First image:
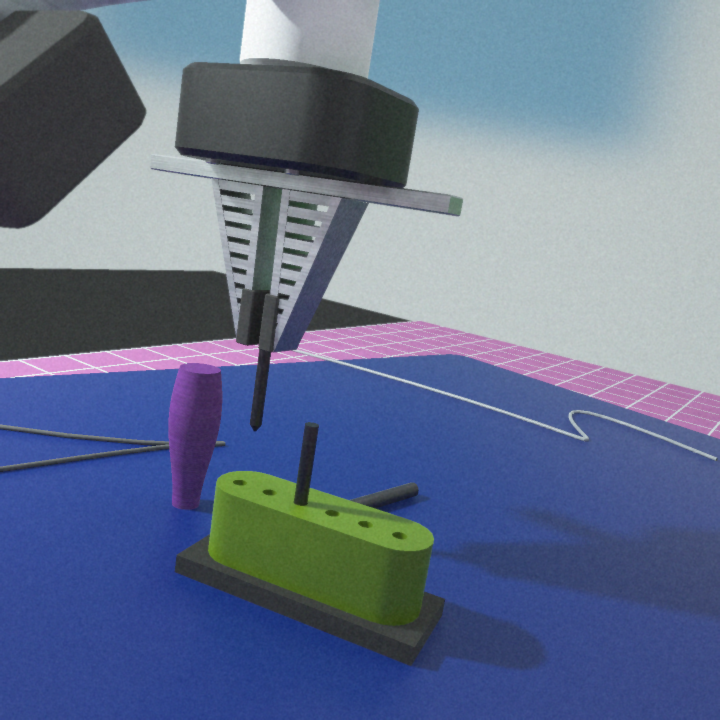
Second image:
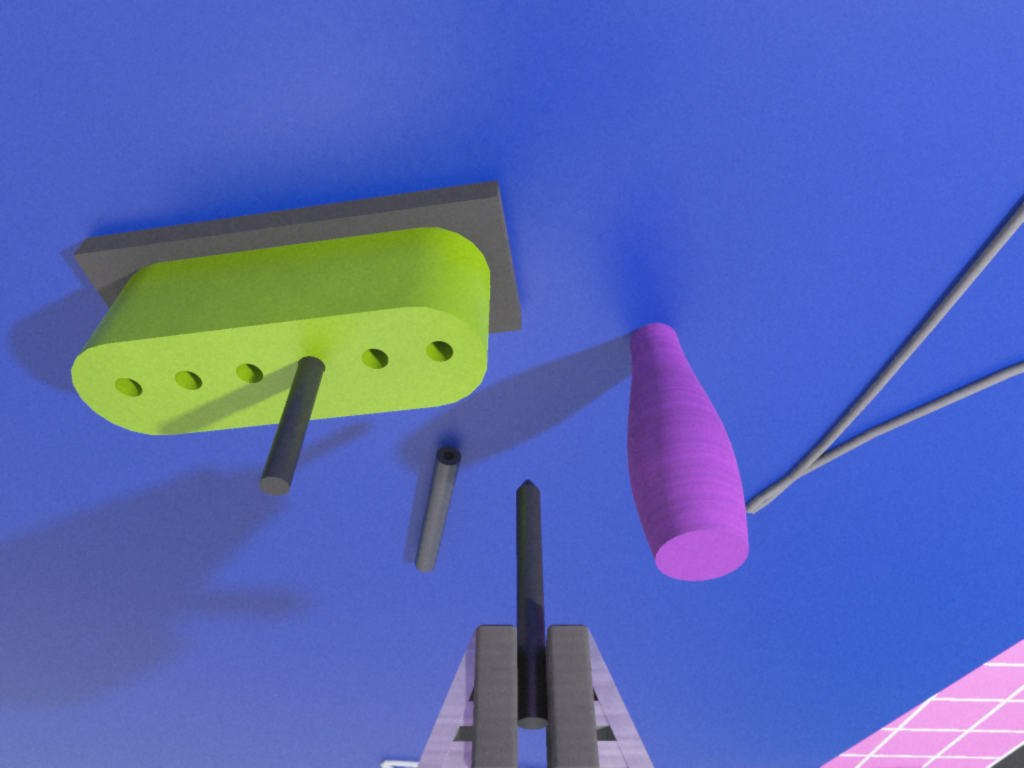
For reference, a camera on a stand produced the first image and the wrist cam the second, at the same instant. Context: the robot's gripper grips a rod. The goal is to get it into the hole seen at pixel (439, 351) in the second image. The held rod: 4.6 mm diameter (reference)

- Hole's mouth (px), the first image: (240, 482)
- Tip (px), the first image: (254, 431)
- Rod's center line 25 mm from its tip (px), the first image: (263, 367)
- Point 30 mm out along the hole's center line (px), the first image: (250, 399)
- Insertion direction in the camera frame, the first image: [-0.15, 0.97, 0.21]
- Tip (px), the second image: (527, 481)
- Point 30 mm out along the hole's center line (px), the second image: (424, 485)
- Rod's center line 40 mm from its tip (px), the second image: (531, 689)
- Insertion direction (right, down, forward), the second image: [0.00, -0.69, 0.73]
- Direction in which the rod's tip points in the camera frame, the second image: [0.00, -0.69, 0.73]
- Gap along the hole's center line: 9 mm
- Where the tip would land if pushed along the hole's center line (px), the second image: (527, 446)
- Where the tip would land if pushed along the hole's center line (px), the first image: (252, 452)

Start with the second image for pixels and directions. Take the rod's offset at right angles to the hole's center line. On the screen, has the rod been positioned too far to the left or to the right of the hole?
It has been positioned too far to the right.

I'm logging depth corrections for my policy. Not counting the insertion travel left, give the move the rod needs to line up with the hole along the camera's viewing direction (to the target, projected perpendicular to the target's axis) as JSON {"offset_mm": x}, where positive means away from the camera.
{"offset_mm": -24}

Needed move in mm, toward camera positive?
24 mm

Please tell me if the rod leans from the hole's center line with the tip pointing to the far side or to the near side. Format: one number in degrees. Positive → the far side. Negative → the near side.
0.0
